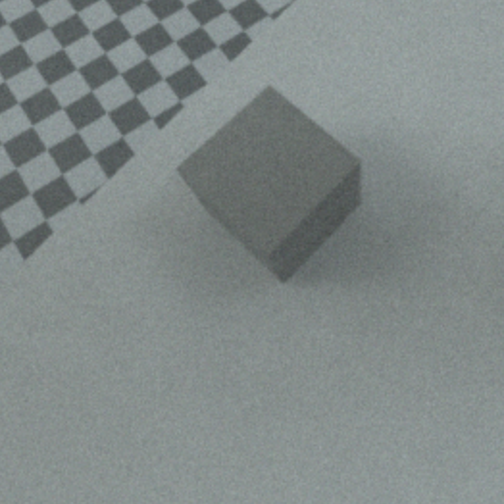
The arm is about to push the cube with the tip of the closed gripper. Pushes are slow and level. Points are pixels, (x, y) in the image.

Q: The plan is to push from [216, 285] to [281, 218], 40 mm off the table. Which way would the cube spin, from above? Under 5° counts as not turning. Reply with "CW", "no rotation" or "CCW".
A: CCW
